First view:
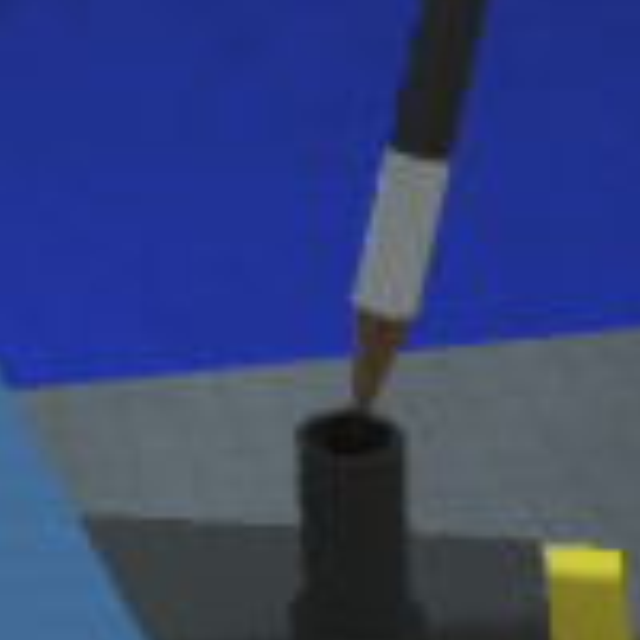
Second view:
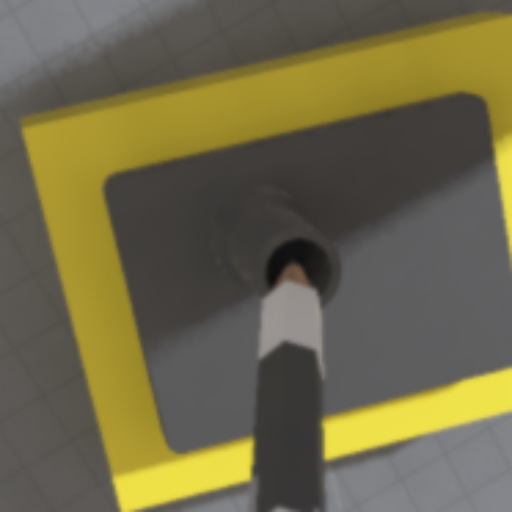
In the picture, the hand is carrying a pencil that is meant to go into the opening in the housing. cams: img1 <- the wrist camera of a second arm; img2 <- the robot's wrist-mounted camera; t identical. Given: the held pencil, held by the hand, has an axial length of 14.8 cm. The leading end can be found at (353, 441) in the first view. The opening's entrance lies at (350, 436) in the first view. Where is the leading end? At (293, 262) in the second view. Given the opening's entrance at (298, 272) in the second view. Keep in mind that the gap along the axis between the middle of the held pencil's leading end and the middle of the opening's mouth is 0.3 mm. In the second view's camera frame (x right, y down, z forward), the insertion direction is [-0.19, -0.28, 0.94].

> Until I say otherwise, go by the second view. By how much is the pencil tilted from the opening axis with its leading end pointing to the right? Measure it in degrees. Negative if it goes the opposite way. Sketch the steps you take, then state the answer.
Leading end at (293, 262)
50 mm back along its center line: (290, 400)
If it were straight, that would be at (368, 331)
The difference has a component of 74.7 px to the left
At about 7.65 px/mm, that's 74.7 / 7.65 = 9.8 mm
Its tail end leans asin(9.8 / 50) = 11° that way, so its leading end points to the right
Answer: 11

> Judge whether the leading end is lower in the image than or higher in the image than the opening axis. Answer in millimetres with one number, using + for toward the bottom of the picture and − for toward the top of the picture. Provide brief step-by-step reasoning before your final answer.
Leading end at (293, 262), opening at (298, 272)
Gap along the axis ≈ 0.3 mm
Pushed straight in, it lands at (293, 261)
Its miss has a component of 10.9 px toward the top of the picture
Scale that way ≈ 6.23 px/mm
Offset = 10.9 / 6.23 = 1.7 mm
Answer: -1.7

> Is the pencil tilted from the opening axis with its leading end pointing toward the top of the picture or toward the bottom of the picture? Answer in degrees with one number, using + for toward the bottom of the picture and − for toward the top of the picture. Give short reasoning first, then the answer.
Leading end at (293, 262)
50 mm back along its center line: (290, 400)
If it were straight, that would be at (368, 331)
The difference has a component of 69.4 px toward the bottom of the picture
At about 7.62 px/mm, that's 69.4 / 7.62 = 9.1 mm
Its tail end leans asin(9.1 / 50) = 10° that way, so its leading end points toward the top of the picture
Answer: -10
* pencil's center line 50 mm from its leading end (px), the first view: (433, 83)
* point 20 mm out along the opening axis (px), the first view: (344, 300)
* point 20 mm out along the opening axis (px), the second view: (324, 297)
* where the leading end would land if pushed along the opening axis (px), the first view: (353, 443)
